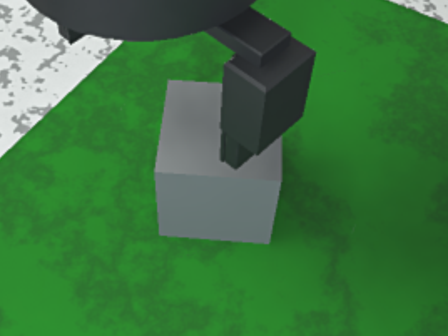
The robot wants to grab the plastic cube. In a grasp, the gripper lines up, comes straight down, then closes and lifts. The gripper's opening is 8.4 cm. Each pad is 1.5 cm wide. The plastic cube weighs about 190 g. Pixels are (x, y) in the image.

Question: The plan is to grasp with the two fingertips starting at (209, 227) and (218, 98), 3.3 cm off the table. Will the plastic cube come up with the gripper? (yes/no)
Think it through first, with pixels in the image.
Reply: Way in: clear.
The fingers overlap it by 2.6 cm from their tips.
Width at the pads: 5.9 cm
Once gripped, the pads press on it head-on.
Weight: about 190 g
Center of mass: (219, 162), 0.3 cm horizontally from the middle of where it's gripped
The pads can hold that.
Answer: yes
